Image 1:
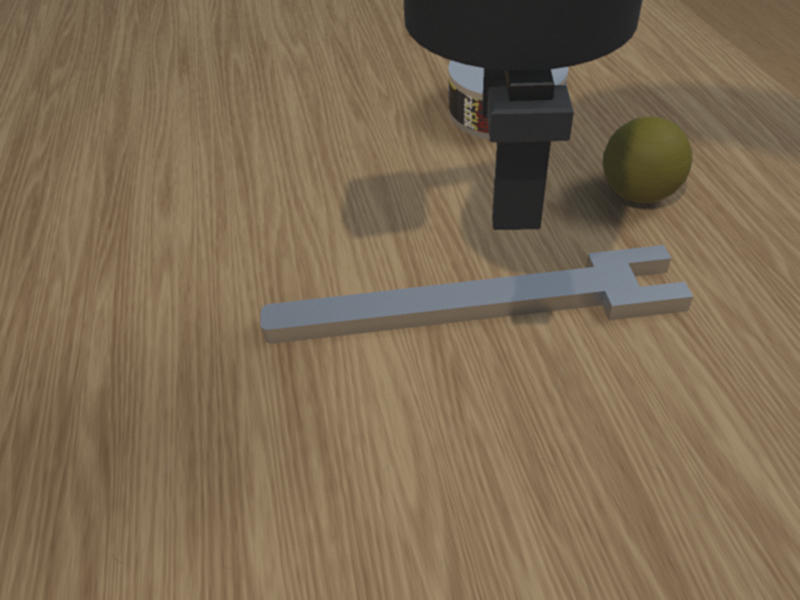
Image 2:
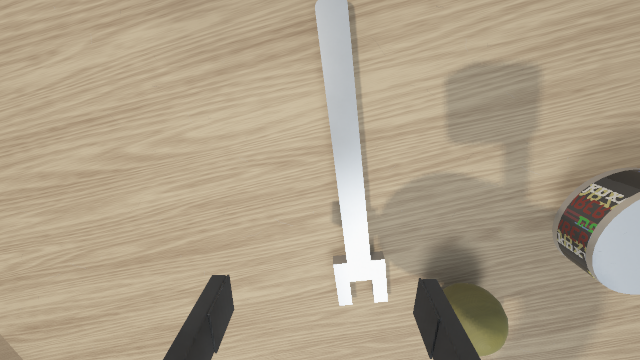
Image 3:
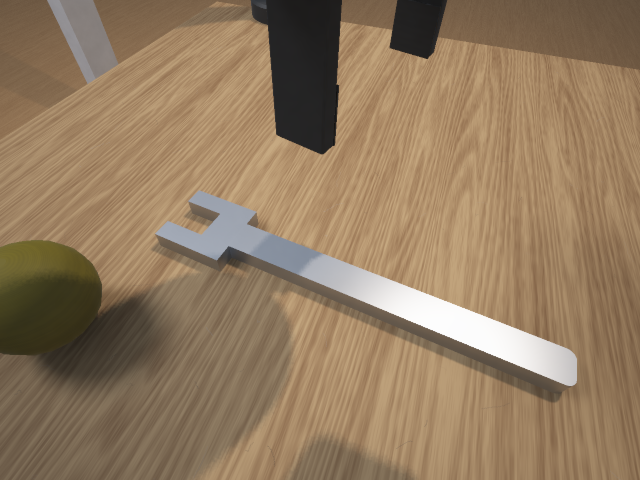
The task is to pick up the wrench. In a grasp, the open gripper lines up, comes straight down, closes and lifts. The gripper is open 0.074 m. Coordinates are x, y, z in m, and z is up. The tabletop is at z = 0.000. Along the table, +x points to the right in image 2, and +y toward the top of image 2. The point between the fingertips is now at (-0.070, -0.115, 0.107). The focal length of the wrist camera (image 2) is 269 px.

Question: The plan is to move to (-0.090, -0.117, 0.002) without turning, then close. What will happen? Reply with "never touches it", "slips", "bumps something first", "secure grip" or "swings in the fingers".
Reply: bumps something first

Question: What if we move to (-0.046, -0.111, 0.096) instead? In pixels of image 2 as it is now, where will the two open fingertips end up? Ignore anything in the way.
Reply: (293, 266) and (464, 269)

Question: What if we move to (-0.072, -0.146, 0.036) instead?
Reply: (266, 250) and (373, 252)
